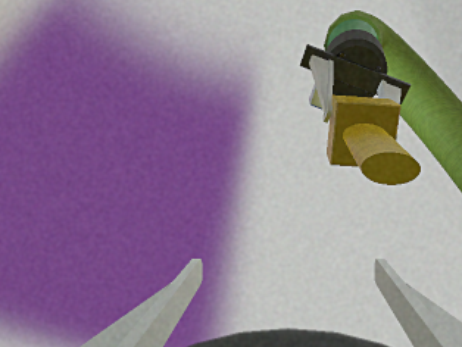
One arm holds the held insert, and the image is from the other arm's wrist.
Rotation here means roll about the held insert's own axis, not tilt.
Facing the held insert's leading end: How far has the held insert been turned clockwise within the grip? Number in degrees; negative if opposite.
-16

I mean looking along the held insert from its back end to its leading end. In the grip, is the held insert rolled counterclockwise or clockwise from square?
clockwise
